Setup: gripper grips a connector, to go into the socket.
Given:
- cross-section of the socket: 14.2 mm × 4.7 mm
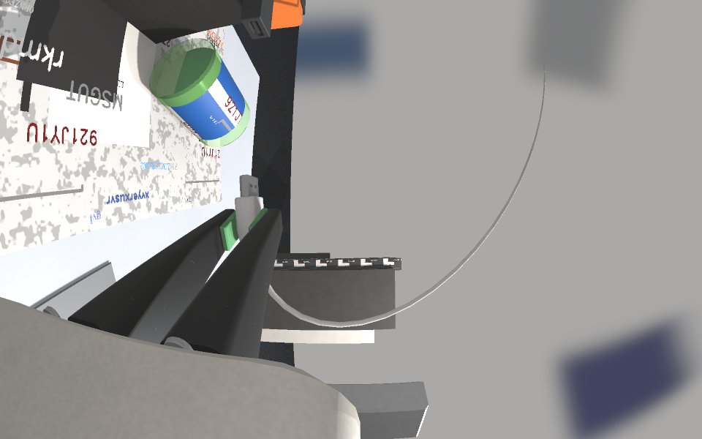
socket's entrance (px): (255, 29)
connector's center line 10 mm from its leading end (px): (249, 199)
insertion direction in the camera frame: [-0.02, -1.00, -0.04]
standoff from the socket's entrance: 73 mm
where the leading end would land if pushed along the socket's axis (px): (255, 29)
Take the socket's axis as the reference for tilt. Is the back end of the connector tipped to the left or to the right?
right
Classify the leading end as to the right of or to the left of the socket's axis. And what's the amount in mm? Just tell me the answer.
0 mm
